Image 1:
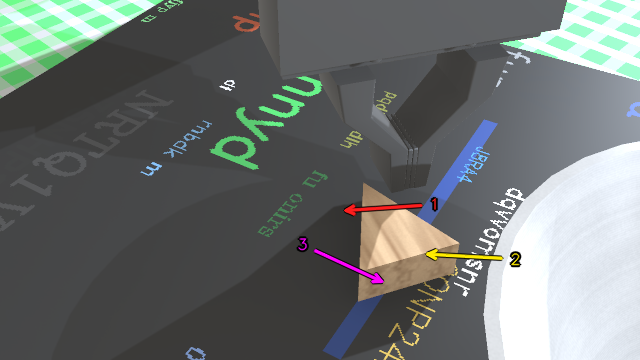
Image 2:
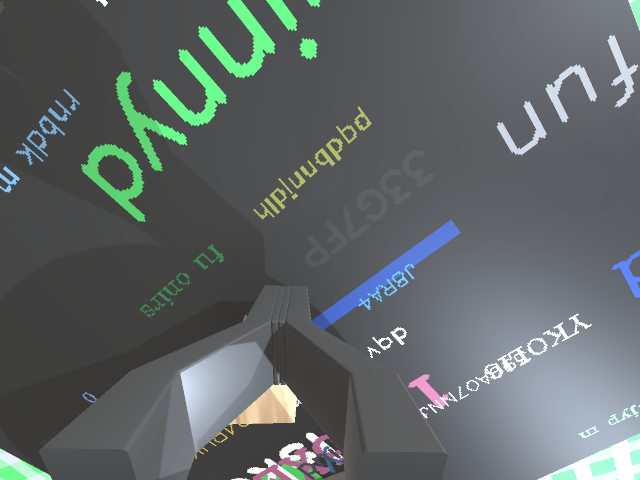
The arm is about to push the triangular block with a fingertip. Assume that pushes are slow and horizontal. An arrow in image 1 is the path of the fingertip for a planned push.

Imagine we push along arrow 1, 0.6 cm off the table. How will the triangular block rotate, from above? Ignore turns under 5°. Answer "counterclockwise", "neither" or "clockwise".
counterclockwise
